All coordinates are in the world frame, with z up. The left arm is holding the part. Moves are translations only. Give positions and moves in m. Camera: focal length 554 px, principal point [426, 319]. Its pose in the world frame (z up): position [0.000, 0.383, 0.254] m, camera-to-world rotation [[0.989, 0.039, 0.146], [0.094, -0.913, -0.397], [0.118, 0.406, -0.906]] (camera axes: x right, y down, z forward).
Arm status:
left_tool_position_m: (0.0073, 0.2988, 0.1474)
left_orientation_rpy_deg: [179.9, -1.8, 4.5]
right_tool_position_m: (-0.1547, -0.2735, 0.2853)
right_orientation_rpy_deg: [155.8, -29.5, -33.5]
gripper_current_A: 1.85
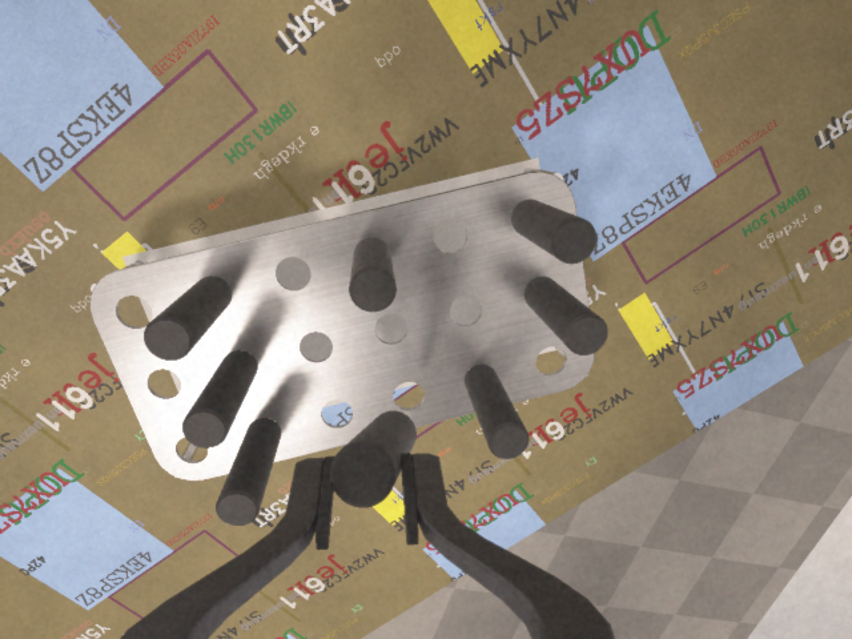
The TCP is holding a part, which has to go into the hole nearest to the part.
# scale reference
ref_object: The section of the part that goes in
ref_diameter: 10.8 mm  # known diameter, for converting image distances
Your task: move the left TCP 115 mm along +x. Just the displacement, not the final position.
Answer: (0.1150, 0.0000, 0.0000)

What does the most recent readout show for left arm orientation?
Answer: [179.9, -1.8, 4.5]
